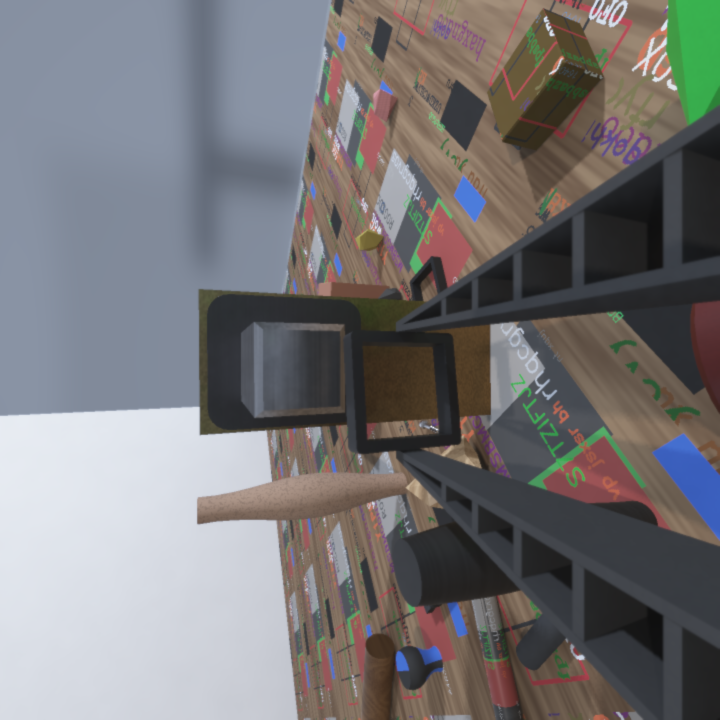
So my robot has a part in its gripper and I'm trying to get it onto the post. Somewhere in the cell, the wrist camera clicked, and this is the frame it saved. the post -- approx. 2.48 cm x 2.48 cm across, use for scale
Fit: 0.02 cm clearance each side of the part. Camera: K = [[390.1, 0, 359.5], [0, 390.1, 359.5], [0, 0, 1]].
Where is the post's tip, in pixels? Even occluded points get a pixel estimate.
[303, 369]

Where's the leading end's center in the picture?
[397, 390]

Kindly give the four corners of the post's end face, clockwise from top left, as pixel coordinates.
[262, 329], [340, 330], [340, 406], [263, 410]

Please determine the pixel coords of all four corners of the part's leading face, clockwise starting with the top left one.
[342, 334], [440, 337], [448, 443], [348, 452]

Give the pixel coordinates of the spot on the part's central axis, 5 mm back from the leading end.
[406, 389]

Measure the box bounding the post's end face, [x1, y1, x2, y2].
[262, 329, 340, 410]

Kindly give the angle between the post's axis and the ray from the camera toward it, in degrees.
13°

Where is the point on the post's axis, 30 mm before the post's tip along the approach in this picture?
[337, 372]

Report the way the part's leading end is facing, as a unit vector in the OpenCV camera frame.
[-0.38, 0.14, 0.91]

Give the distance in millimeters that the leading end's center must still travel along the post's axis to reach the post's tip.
Hard to tell from nearly end-on: probably 0 to 8 mm. A look from the side would help.

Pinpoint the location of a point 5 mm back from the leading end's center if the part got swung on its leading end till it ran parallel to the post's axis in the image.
[405, 392]

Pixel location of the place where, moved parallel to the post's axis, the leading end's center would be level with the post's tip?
[391, 389]

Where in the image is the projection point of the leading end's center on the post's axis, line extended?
[306, 369]

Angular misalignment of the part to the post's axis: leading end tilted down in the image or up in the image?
Down

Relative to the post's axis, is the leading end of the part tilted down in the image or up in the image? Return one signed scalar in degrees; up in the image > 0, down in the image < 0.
-8

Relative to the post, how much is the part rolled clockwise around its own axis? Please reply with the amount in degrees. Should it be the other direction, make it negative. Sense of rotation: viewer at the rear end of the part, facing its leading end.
0

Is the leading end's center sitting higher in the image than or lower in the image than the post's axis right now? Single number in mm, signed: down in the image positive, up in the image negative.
2.1

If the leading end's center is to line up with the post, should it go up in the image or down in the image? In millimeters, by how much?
Up, 2.1 mm

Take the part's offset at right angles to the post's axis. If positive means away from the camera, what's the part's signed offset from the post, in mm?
+26.7 mm

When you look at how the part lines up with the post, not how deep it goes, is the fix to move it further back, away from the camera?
No

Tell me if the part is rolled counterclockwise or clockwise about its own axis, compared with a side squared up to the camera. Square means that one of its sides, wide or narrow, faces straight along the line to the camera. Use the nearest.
Clockwise

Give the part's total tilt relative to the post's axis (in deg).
8°
